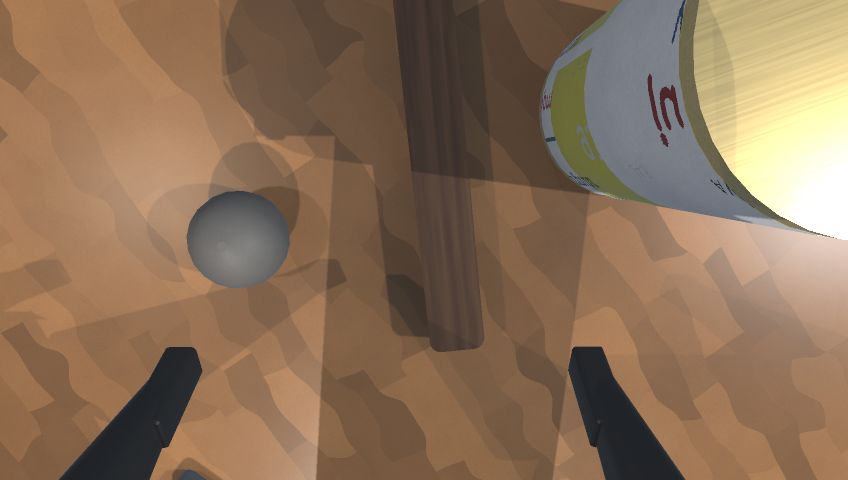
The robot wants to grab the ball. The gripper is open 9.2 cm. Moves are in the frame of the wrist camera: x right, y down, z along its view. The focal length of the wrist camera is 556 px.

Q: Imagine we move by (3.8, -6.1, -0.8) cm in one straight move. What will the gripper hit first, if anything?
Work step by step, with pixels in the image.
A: Path of the gripper's tip: (384, 358) to (544, 104)
Height above the table: 8.2 cm to 8.2 cm
After 4.0 cm, a finger hits the can at (696, 208).
Answer: The can

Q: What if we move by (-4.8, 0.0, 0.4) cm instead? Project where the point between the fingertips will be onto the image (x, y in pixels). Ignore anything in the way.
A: (199, 355)

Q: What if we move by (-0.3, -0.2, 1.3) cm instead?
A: (377, 341)

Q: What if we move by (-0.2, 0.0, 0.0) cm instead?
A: (378, 358)

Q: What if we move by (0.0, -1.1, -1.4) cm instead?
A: (380, 324)

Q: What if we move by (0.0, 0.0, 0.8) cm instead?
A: (387, 351)
